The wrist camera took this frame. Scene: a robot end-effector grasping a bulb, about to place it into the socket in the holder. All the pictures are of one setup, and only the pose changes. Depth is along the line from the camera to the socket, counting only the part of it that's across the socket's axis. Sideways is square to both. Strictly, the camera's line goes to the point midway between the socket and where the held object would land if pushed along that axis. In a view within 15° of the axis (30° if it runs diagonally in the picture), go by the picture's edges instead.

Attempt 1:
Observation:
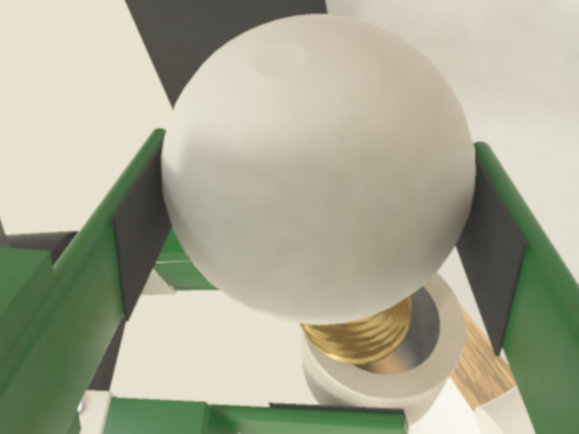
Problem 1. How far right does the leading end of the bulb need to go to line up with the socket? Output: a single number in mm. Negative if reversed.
+5.8

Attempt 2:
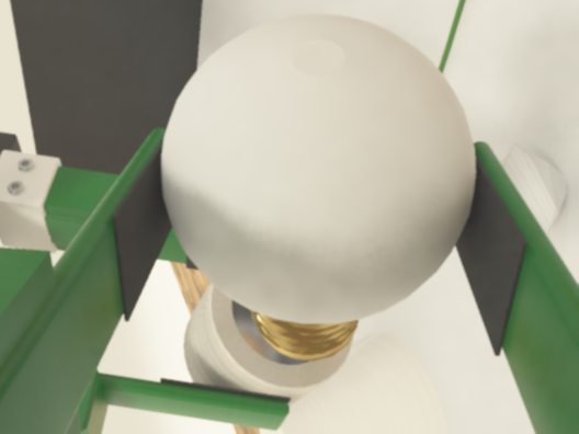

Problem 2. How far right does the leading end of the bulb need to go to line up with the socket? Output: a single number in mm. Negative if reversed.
-3.4
